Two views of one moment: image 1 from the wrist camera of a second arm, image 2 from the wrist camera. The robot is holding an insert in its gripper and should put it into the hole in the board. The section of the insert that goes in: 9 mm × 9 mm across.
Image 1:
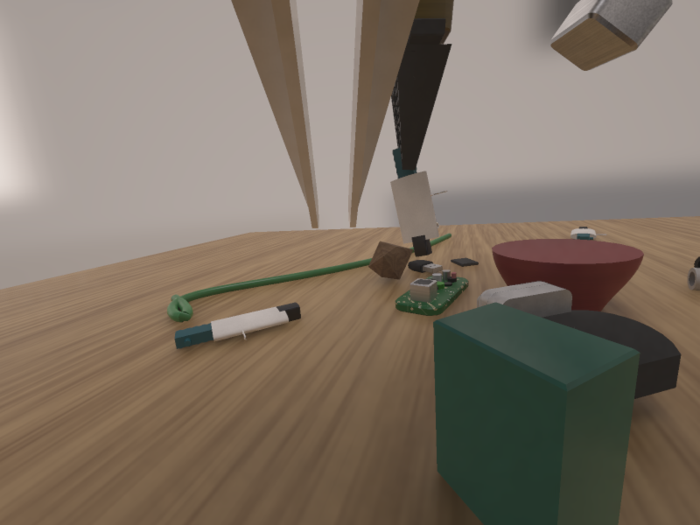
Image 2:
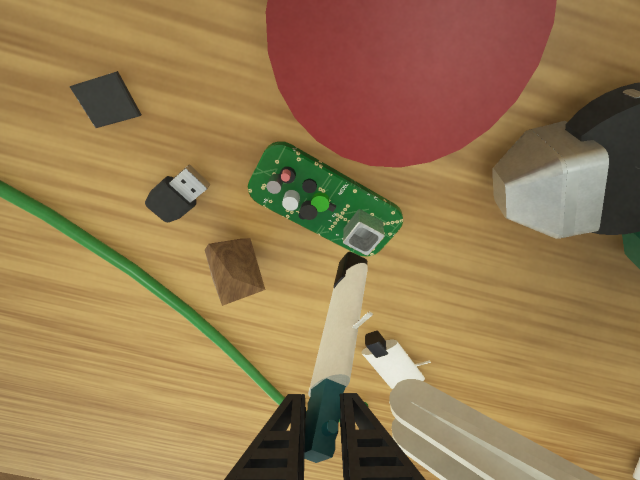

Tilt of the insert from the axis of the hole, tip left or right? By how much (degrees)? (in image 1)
Right, 10 deg
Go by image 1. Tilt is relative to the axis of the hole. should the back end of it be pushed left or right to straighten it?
right
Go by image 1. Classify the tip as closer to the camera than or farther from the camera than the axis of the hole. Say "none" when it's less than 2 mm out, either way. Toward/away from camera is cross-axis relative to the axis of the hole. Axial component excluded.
Farther
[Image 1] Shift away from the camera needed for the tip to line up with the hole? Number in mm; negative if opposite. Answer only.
-4
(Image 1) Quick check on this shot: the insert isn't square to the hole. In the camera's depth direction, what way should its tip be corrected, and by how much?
Away from the camera, 7°
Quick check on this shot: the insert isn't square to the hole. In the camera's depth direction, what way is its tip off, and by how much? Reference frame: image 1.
Toward the camera, 7°
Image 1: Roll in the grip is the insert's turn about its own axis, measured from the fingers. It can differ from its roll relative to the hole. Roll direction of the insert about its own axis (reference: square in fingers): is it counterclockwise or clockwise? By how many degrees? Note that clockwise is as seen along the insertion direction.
Clockwise, 25 deg
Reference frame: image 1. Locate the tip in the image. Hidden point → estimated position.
(423, 255)
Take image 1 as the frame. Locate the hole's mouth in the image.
(423, 282)
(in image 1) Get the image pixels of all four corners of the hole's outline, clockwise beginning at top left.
(412, 283), (419, 278), (434, 280), (428, 285)
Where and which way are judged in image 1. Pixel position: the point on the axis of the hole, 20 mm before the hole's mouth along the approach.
(422, 250)
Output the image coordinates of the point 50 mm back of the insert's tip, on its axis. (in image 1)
(407, 175)
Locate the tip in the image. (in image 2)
(353, 261)
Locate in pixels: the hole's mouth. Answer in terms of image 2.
(363, 239)
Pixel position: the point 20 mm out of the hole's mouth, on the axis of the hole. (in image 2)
(364, 271)
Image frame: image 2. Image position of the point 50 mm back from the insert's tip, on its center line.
(327, 390)
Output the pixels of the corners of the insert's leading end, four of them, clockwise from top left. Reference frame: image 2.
(348, 250), (368, 260), (357, 271), (338, 262)
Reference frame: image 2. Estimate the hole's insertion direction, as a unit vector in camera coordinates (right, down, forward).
[0.08, -0.59, 0.80]
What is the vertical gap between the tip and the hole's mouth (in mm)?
16 mm
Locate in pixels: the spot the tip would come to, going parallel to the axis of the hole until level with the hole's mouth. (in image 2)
(353, 236)
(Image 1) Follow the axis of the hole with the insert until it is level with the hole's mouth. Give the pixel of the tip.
(424, 279)
